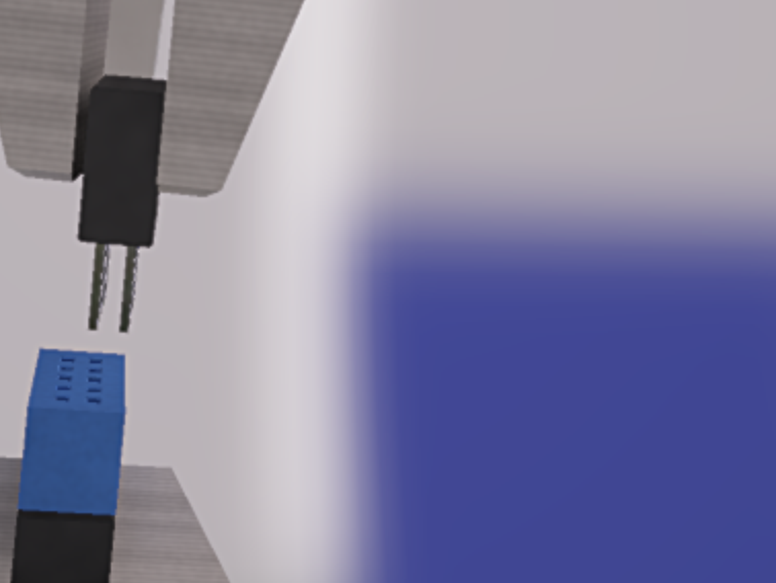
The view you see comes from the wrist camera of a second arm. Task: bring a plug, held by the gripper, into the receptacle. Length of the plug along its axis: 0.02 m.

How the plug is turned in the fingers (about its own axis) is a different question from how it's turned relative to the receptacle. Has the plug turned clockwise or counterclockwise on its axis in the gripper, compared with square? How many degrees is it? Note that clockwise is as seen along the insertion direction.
Counterclockwise, 5°

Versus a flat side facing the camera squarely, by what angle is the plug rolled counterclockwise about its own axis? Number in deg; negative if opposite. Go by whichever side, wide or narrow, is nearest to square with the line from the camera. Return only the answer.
-2

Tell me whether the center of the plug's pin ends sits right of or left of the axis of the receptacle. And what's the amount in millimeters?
Right, 2.2 mm

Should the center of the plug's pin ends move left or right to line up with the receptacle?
Left

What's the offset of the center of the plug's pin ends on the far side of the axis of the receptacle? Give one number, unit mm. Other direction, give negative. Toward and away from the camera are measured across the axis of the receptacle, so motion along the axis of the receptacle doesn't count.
-0.5

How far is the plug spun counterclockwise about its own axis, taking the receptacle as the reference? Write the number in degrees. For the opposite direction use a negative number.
-3
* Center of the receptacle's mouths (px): (79, 378)
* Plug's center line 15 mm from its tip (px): (127, 139)
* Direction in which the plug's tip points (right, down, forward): [-0.09, 0.99, 0.04]

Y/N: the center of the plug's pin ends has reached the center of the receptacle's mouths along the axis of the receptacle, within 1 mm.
No
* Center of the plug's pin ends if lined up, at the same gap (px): (86, 309)
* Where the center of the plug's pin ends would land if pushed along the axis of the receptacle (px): (105, 382)
